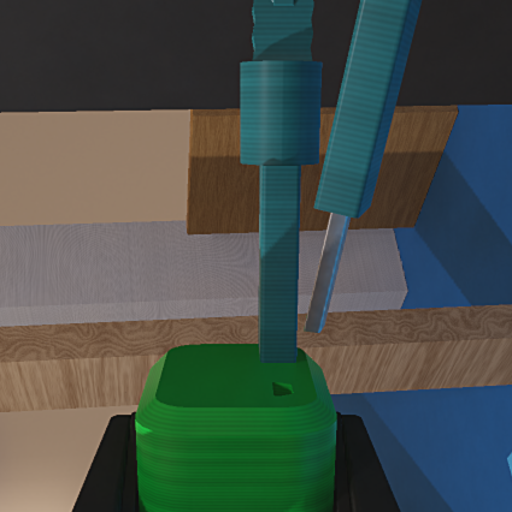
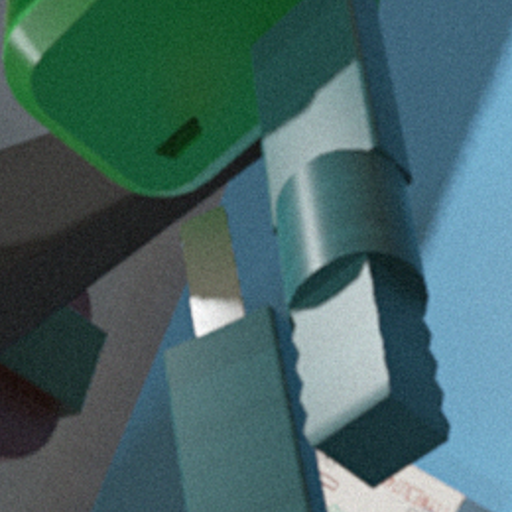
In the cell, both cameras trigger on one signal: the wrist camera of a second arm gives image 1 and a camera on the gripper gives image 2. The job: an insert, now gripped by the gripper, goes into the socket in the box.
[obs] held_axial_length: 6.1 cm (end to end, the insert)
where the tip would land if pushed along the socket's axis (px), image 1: (312, 391)
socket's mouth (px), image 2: (181, 140)
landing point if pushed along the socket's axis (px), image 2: (201, 168)
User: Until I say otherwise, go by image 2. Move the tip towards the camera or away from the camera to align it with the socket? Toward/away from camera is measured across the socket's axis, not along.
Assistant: towards
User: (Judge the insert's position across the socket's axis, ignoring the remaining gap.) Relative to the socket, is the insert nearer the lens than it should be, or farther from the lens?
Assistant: Farther
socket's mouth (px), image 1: (282, 389)
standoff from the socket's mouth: 7 mm
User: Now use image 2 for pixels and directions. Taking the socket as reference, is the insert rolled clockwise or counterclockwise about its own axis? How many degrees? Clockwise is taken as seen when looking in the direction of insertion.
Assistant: clockwise, 15.1°
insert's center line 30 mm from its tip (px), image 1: (385, 31)
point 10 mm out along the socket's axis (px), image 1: (284, 300)
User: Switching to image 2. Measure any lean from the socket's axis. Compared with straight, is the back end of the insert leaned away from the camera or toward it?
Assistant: Away from the camera
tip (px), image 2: (205, 219)
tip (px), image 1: (314, 327)
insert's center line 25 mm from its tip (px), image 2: (248, 460)
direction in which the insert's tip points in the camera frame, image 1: [-0.19, 0.90, 0.38]
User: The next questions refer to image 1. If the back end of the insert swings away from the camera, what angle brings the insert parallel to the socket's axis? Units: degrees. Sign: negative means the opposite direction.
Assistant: 3.0
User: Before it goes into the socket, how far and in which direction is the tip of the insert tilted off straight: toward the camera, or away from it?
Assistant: 3.0° away from the camera
